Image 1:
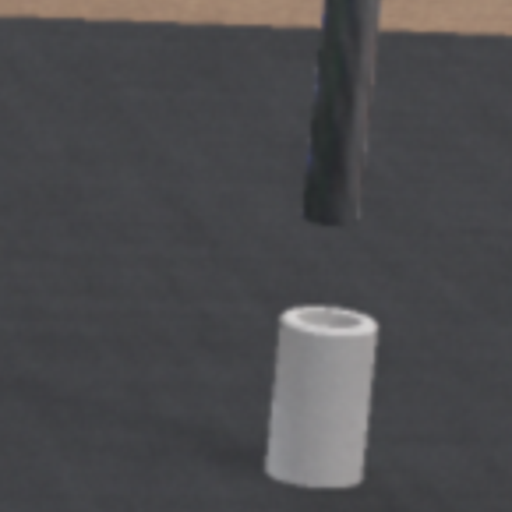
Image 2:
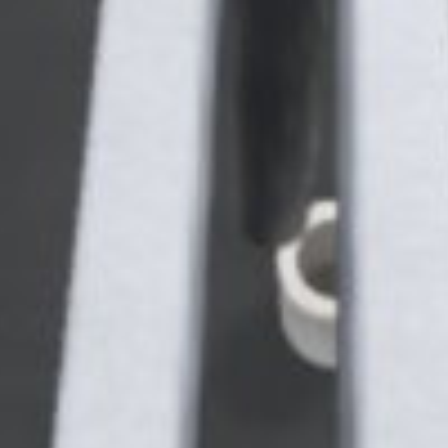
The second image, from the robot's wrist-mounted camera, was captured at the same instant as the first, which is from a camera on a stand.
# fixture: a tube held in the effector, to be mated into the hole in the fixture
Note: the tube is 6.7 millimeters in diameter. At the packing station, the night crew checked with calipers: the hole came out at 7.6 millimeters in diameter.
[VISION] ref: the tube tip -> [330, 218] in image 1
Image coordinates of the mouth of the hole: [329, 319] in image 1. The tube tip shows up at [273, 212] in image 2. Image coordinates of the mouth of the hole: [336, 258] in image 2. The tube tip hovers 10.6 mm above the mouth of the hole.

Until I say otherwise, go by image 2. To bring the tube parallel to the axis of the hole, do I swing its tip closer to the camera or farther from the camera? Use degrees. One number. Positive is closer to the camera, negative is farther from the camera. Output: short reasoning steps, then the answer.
If it were straight, the tube would be seen about 17° from end-on
It's seen about 16° from end-on
Its top leans 17 - 16 = 1° closer to the camera, so its tip points farther from the camera
Answer: 1
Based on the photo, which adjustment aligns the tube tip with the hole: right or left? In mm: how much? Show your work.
Tip at [273, 212], hole at [336, 258]
Gap along the axis ≈ 10.6 mm
Pushed straight in, it lands at [276, 245]
Its miss has a component of 58.5 px left
Scale that way ≈ 10.58 px/mm
Offset = 58.5 / 10.58 = 5.5 mm
Answer: Right, 5.5 mm
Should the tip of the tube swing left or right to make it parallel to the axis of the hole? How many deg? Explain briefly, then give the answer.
Tip at [273, 212]
50 mm back along its center line: [277, 15]
If it were straight, that would be at [253, 8]
The difference has a component of 24.0 px right
At about 13.81 px/mm, that's 24.0 / 13.81 = 1.7 mm
Its top leans asin(1.7 / 50) = 2° that way, so its tip points left
Answer: Right, 2°
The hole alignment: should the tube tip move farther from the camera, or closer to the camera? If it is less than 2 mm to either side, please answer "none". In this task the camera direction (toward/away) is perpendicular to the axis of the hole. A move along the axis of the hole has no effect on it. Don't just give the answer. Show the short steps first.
Image 2: tip at [273, 212], hole at [336, 258]
Image 1: tip at [330, 218], hole at [329, 319]
Let g be the gap along the axis, d the offset away from image 2's camera, and s the offset to the right in image 2
s ≈ -5.5 mm
In image 2 it looks 4.1 mm out along the axis: 0.27 g + 0.96 d + 0.04 s = 4.1
In image 1 it looks 11.7 mm out along the axis: 0.97 g + 0.11 d - 0.22 s = 11.7
Solving: g = 10.6 mm, d = 1.5 mm
Answer: none
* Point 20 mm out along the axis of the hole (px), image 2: [334, 194]
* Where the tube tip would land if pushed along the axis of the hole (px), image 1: [321, 306]
